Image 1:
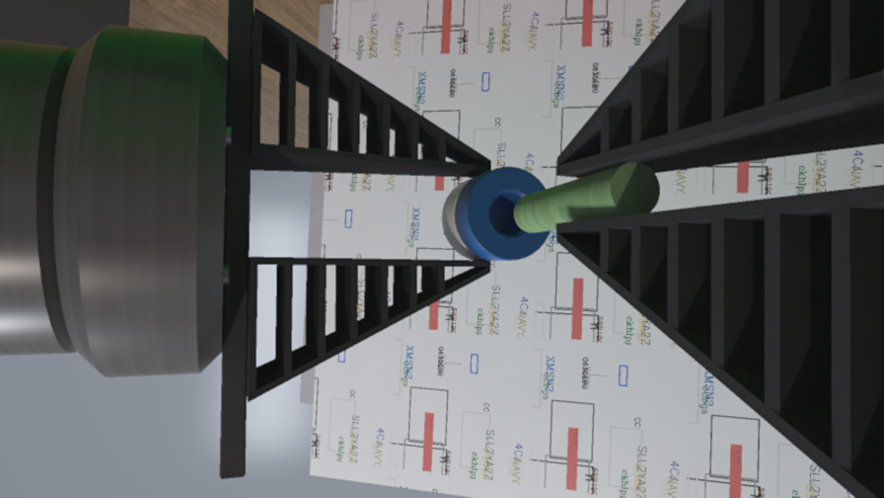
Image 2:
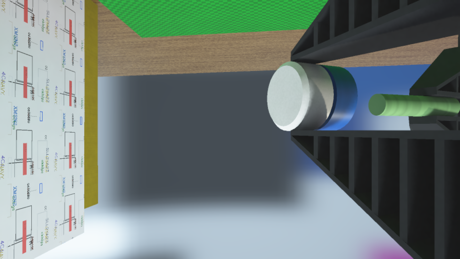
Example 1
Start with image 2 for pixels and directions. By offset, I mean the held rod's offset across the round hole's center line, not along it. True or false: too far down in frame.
True
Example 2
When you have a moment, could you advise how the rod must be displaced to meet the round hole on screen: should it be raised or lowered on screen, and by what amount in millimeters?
Raised, 1.4 mm
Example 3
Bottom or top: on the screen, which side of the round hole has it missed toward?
bottom
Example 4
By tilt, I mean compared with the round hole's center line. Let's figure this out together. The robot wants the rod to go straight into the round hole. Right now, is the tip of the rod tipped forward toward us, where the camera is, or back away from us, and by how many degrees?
Back away from us, 4 degrees.
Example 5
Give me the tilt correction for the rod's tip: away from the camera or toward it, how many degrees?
Toward the camera, 4°
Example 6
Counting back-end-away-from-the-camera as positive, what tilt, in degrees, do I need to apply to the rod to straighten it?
4 degrees
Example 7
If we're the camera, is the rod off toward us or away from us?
toward us
